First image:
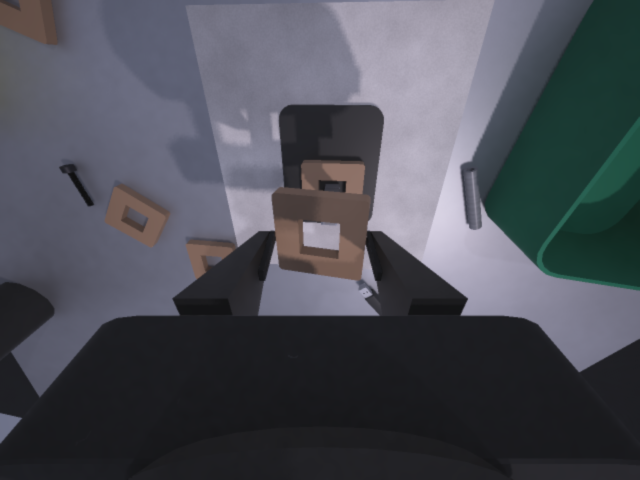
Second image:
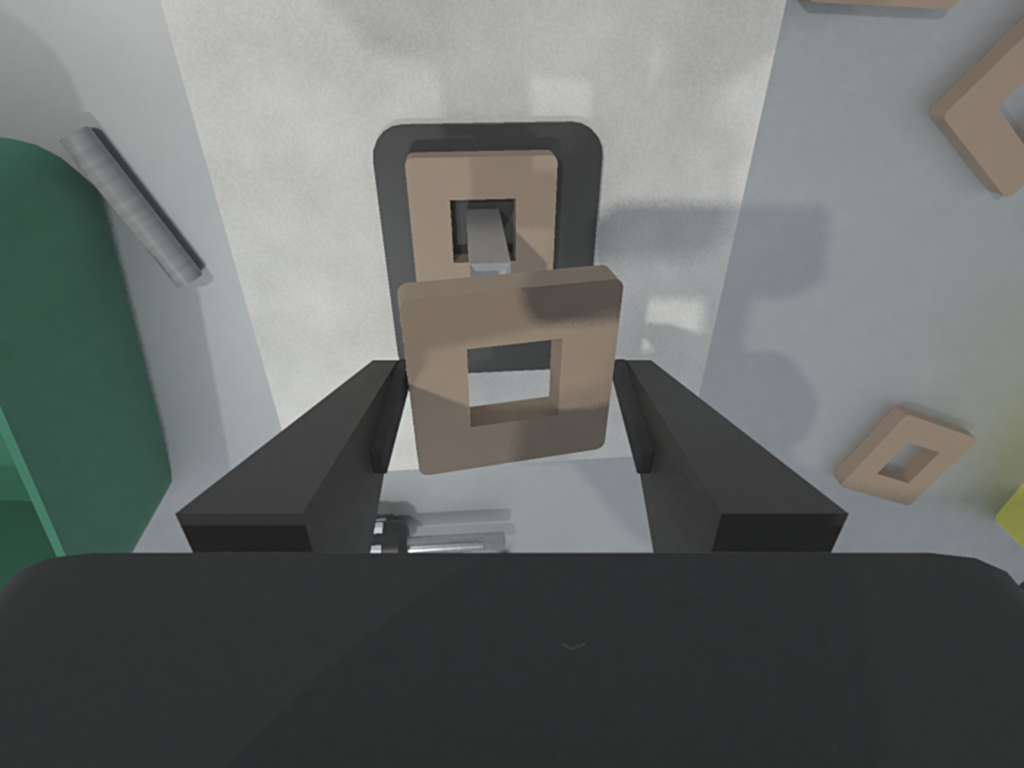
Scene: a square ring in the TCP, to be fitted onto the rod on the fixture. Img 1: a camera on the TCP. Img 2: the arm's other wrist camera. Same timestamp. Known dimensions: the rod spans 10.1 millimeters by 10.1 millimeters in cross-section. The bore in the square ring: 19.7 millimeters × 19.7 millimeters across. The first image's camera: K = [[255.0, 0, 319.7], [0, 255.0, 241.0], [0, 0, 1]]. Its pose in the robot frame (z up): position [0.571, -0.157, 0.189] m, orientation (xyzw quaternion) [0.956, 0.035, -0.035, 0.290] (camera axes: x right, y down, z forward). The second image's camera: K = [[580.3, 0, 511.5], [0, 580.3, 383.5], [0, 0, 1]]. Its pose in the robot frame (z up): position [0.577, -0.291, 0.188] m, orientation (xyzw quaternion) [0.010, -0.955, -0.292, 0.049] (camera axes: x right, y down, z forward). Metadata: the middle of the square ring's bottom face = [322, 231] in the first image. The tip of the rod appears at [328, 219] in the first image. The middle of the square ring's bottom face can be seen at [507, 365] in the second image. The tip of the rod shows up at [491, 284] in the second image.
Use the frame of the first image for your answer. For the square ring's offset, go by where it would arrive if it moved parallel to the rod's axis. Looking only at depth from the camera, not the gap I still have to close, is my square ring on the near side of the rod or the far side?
It's on the near side.
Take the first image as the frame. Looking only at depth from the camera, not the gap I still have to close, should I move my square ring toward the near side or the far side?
Toward the far side.
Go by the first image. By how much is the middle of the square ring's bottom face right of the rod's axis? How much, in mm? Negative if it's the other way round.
-3
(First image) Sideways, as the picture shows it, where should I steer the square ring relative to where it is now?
Further right
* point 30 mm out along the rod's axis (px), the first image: [325, 247]
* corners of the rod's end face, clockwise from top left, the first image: [322, 213], [335, 213], [334, 224], [322, 224]
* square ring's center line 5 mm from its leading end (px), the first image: [319, 237]
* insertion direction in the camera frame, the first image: [0.09, -0.55, 0.83]
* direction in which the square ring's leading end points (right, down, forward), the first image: [0.22, -0.53, 0.82]
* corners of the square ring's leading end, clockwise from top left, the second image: [396, 283], [611, 263], [593, 429], [416, 455]
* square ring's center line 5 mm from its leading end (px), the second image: [512, 378]
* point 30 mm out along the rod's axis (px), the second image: [499, 344]
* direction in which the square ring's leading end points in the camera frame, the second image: [-0.22, -0.55, 0.80]
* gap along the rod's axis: 27 mm
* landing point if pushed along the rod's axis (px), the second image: [499, 310]
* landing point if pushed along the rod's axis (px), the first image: [325, 208]
